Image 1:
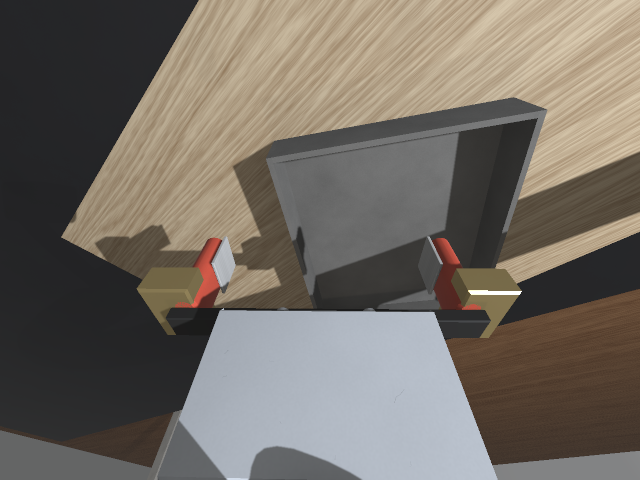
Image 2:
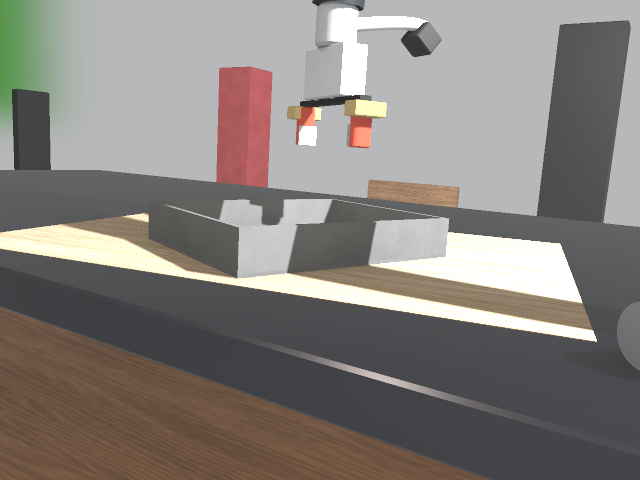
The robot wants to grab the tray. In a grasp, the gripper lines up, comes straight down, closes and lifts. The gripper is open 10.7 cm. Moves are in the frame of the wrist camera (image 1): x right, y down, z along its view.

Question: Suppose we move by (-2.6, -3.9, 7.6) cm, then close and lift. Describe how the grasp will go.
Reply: It's held firmly, and lifts cleanly.

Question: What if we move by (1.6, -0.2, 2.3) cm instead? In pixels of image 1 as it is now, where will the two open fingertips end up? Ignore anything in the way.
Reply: (267, 247) and (432, 247)

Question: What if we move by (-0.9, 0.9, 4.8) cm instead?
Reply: (241, 260) and (384, 260)
